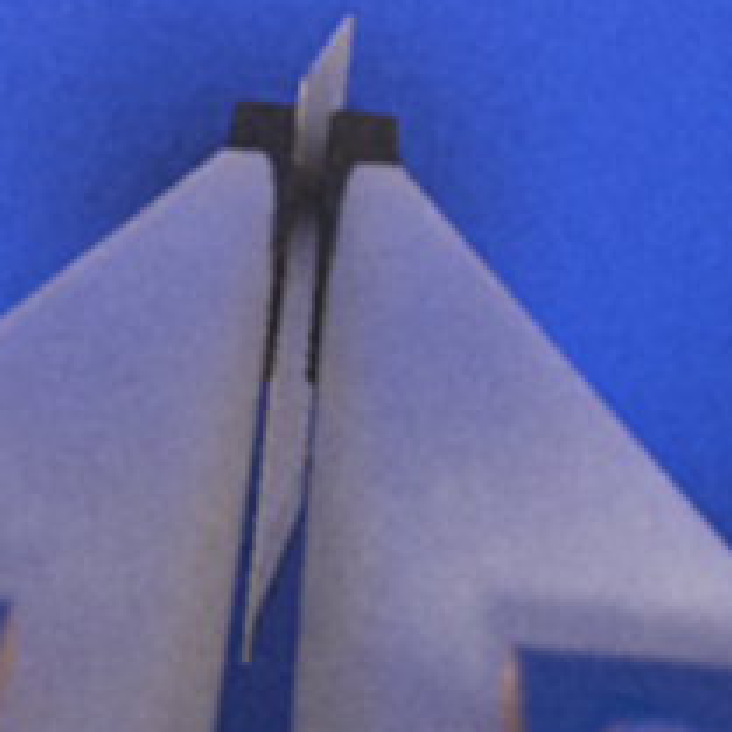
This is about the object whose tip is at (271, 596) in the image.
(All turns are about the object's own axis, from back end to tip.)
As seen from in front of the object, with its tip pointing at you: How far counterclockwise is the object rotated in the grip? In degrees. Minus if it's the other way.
9

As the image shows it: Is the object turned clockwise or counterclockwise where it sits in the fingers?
clockwise

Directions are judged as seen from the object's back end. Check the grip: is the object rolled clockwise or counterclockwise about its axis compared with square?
clockwise
